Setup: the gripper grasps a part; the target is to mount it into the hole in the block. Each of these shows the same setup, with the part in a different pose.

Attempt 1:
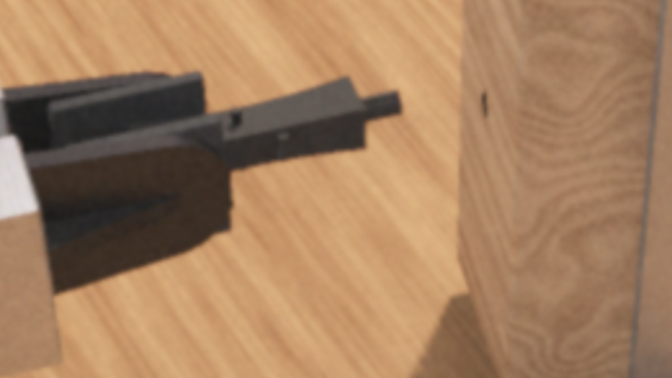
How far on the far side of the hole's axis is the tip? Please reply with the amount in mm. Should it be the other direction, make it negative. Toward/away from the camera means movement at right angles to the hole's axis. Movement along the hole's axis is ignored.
-4.8
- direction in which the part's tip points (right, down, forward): [0.97, -0.22, 0.10]

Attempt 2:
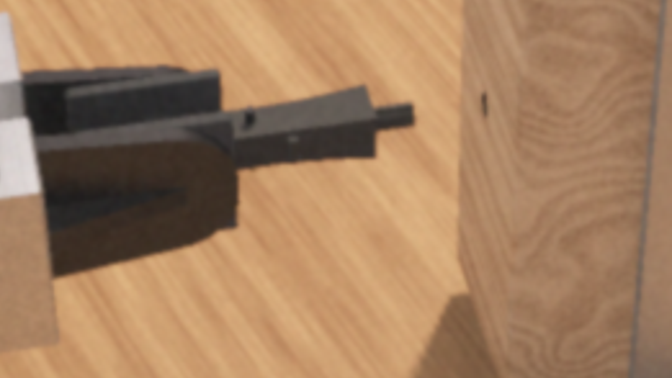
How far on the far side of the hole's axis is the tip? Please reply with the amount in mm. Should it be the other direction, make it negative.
0.0
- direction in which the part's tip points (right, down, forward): [0.99, -0.14, 0.05]

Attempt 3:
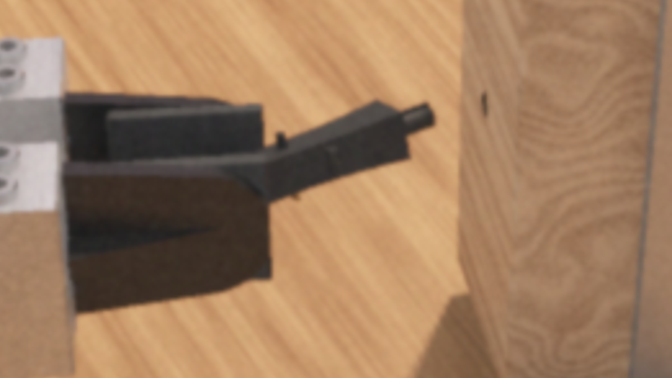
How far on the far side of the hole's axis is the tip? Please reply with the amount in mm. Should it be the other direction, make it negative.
3.0
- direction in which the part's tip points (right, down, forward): [0.90, -0.33, 0.28]

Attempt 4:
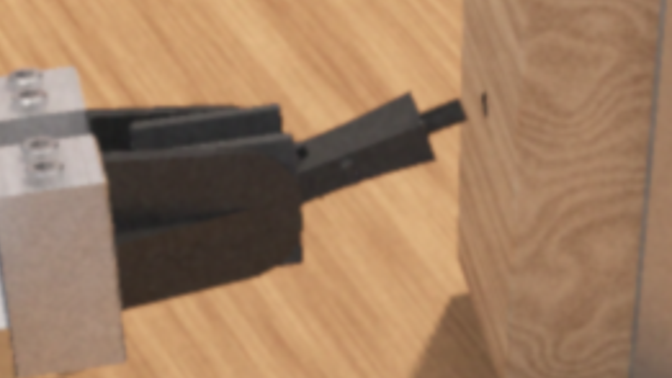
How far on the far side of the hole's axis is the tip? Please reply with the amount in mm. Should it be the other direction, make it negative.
-1.1
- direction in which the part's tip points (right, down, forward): [0.92, -0.35, -0.17]

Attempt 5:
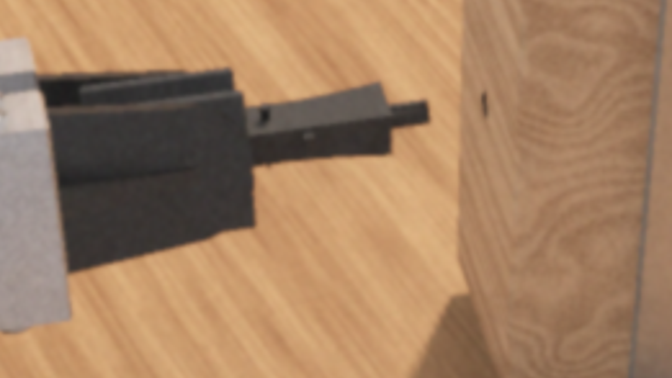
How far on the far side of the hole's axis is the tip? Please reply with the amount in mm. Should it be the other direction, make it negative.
0.0
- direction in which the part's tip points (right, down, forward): [0.99, -0.14, 0.05]

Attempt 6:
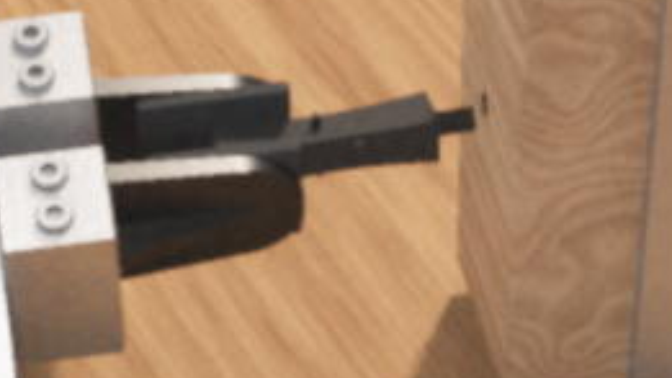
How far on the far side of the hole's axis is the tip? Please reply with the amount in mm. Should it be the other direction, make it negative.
9.4
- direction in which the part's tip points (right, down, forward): [0.98, -0.17, 0.09]

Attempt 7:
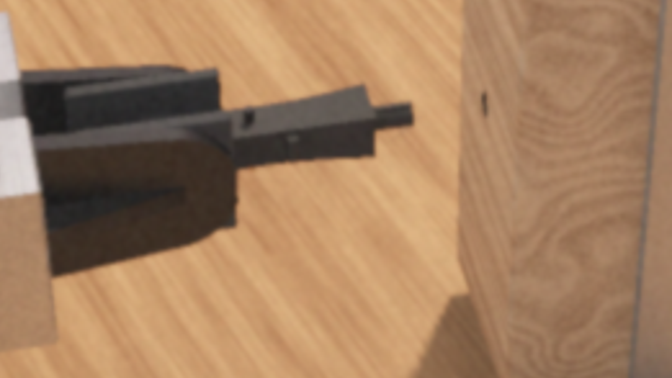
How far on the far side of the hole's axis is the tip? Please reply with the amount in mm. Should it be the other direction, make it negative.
-0.1
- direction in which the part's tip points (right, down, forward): [0.99, -0.14, 0.05]

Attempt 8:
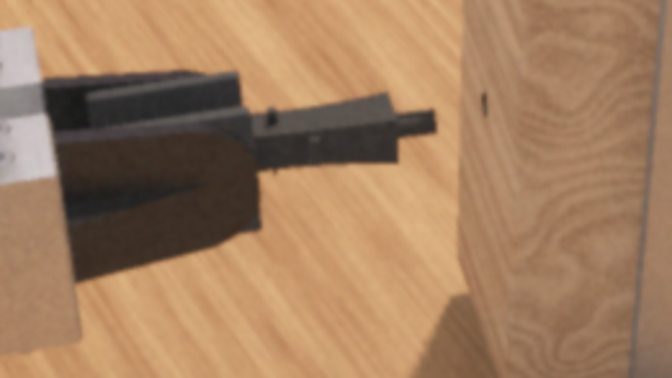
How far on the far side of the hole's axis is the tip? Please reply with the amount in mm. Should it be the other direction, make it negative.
1.2
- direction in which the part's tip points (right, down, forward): [0.99, -0.11, 0.04]
